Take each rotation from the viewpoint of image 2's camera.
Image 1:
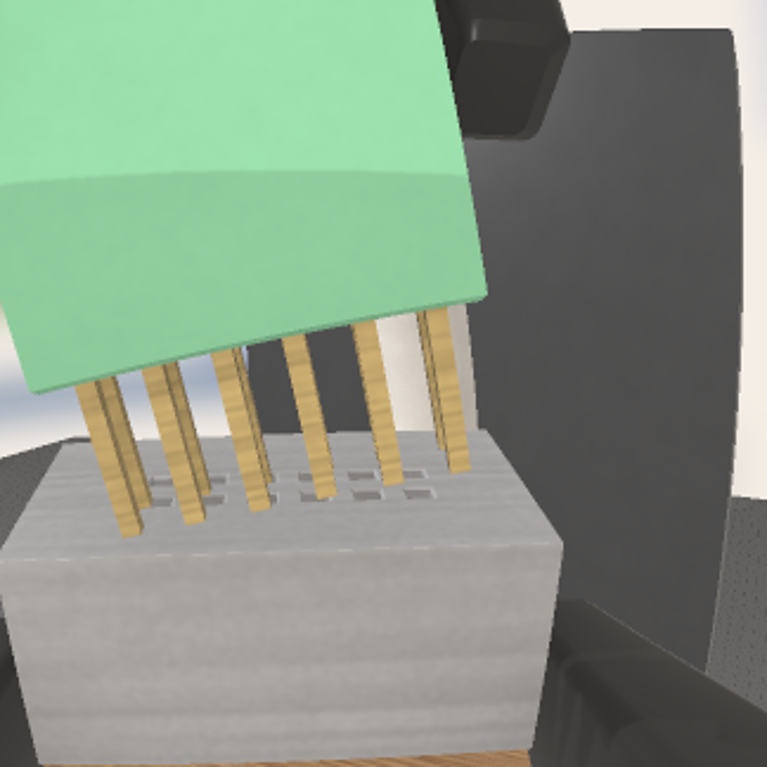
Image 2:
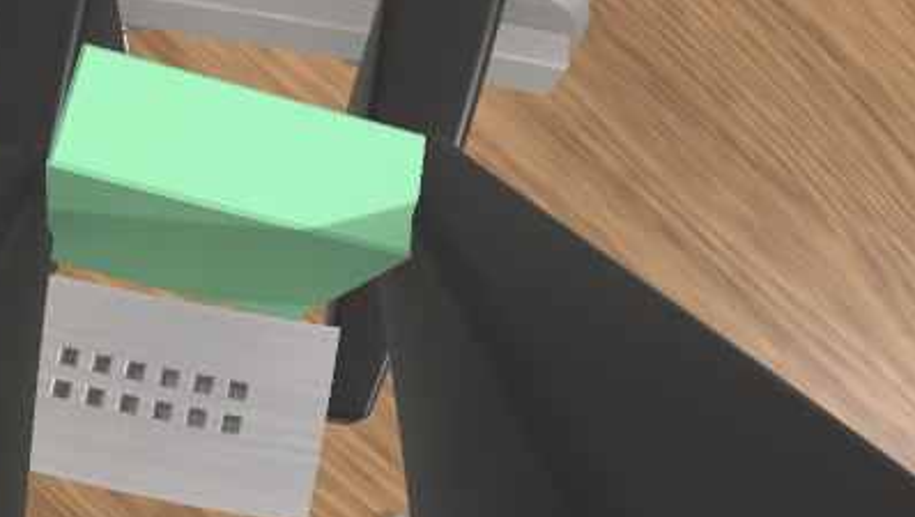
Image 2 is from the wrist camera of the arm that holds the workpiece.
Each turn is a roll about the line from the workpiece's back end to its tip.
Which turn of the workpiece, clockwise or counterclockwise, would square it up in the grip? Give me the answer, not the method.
Counterclockwise
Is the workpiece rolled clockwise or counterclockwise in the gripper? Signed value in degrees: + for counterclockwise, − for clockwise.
-13
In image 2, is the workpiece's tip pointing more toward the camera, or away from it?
Away
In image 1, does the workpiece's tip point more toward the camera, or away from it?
Away
